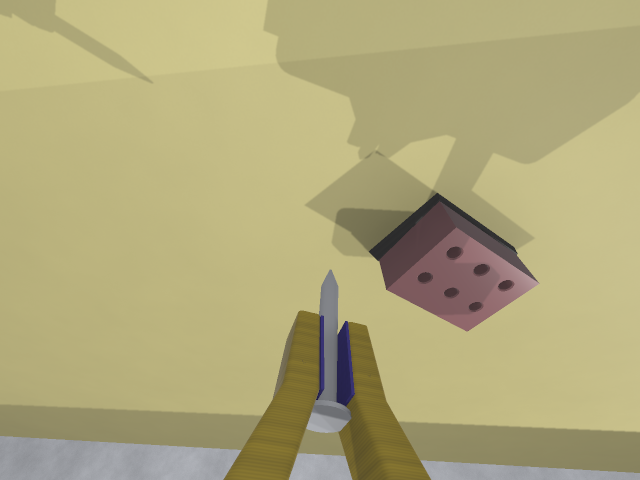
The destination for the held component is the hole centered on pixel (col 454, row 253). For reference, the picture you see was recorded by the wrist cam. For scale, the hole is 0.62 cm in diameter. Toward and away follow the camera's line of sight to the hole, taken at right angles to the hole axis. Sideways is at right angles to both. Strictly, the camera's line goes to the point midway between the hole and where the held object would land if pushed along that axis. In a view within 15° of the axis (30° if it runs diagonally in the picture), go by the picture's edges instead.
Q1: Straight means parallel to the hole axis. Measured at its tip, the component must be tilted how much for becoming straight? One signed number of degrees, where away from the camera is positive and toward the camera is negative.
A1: -3°
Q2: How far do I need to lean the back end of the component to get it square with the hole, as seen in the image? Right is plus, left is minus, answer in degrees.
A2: 3°
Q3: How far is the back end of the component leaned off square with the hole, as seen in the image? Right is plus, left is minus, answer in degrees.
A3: -3°
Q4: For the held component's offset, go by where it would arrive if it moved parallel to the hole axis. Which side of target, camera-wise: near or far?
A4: Near.
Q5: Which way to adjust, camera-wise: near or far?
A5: Far.
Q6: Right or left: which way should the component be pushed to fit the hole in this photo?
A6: It should be pushed to the right.
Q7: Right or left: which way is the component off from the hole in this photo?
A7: It's off to the left.
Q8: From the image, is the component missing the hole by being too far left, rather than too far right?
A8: Yes
